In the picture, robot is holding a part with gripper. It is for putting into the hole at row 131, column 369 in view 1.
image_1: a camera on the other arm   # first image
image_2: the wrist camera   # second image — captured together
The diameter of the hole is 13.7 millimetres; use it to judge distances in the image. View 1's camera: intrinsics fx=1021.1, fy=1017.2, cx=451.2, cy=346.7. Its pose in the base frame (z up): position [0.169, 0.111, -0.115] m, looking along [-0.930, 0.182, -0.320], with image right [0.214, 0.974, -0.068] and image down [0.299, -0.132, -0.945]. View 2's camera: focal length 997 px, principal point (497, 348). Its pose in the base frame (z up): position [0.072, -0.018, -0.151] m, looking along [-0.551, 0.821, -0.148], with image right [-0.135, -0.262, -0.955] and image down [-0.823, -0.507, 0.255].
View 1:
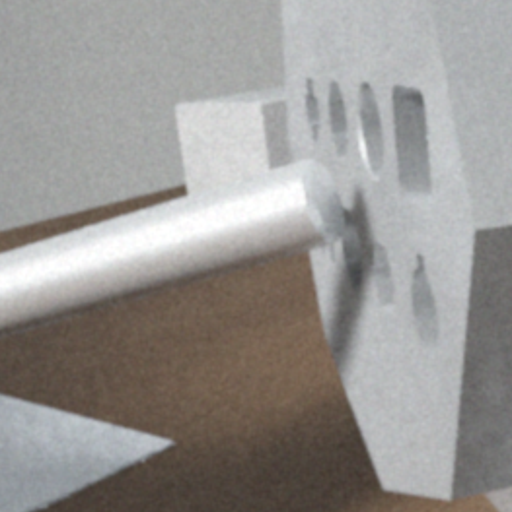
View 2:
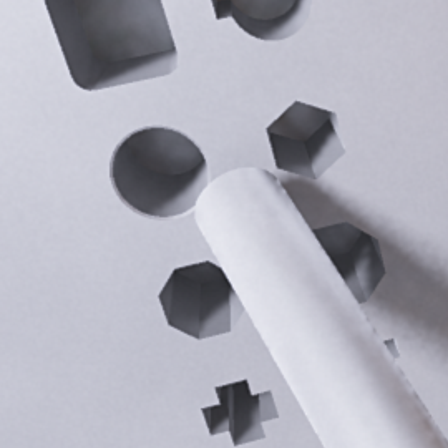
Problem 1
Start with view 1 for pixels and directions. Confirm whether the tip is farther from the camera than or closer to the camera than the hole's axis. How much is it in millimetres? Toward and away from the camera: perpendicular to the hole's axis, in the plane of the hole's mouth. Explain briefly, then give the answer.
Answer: View 1: tip at (327, 199), hole at (369, 131)
View 2: tip at (236, 199), hole at (160, 173)
Let g be the gap along the axis, d the offset away from view 1's camera, and s the offset downward in view 1
s ≈ 9.2 mm
In view 1 it looks 7.5 mm out along the axis: 0.97 g + 0.24 d - 0.01 s = 7.5
In view 2 it looks 1.1 mm out along the axis: 0.26 g + 0.78 d - 0.57 s = 1.1
Solving: g = 6.3 mm, d = 6.0 mm
=> 6.0 mm farther
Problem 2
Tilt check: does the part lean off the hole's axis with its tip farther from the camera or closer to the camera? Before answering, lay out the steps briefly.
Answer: If it were straight, the part would be seen about 79° from end-on
It's seen about 111° from end-on
Its tail end leans 111 - 79 = 32° farther from the camera, so its tip points closer to the camera
=> closer
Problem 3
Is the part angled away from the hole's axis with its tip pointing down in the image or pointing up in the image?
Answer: up
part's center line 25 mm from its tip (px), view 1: (185, 241)
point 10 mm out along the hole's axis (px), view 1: (302, 139)
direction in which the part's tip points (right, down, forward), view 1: [0.93, -0.23, -0.28]
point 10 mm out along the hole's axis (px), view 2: (157, 192)
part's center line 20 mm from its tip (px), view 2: (292, 291)
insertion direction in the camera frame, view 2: [-0.25, -0.41, 0.88]
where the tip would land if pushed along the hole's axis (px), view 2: (235, 187)
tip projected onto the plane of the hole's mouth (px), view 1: (368, 194)
